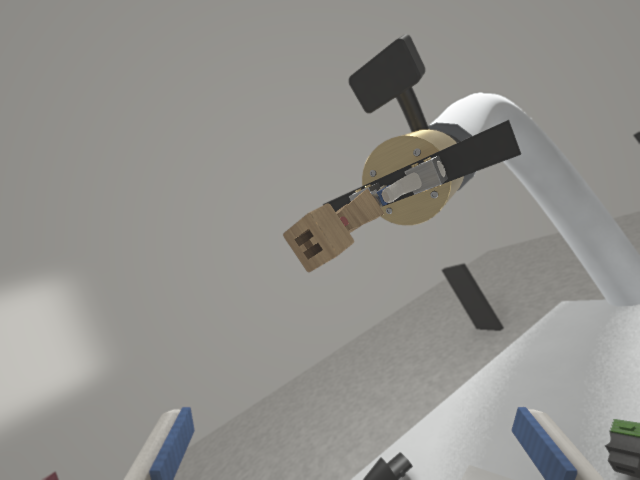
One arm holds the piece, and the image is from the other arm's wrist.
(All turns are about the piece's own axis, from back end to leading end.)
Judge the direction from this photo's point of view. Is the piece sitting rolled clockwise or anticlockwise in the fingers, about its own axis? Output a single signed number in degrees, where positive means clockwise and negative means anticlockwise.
-12
